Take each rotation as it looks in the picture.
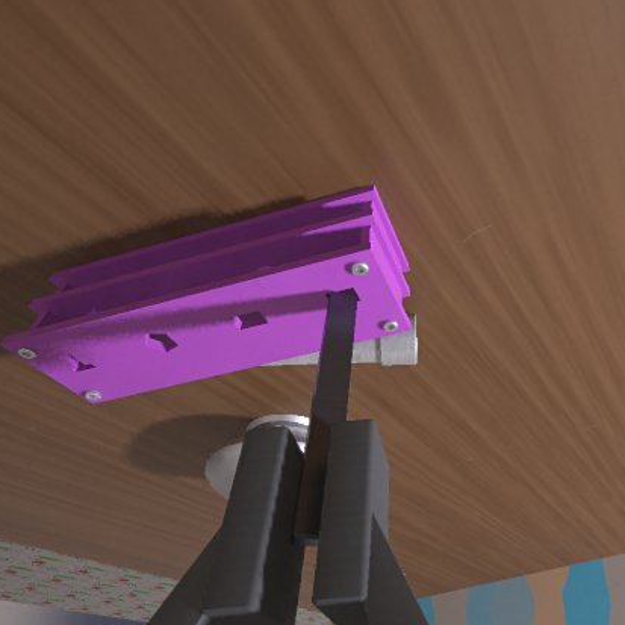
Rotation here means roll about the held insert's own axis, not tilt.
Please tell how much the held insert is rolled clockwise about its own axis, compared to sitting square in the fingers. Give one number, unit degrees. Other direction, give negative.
25
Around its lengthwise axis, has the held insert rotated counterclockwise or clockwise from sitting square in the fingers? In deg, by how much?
Clockwise, 25°
